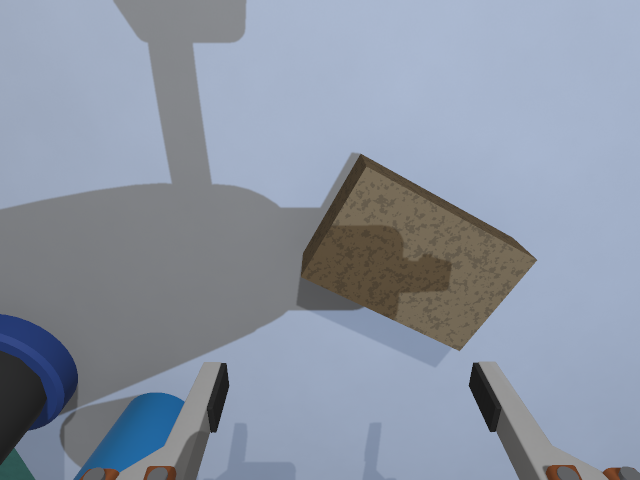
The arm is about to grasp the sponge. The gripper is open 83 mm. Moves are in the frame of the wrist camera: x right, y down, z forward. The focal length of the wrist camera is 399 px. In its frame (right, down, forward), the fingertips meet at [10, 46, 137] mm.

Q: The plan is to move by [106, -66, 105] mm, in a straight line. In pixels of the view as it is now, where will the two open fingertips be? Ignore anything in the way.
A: [442, 207] and [579, 206]

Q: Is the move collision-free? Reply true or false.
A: false

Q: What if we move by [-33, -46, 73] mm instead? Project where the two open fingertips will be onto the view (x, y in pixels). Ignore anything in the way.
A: [197, 240] and [355, 240]

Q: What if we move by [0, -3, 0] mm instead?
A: [228, 365] and [470, 364]

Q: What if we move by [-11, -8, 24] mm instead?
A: [215, 333] and [421, 333]

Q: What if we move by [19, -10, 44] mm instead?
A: [292, 319] and [476, 318]
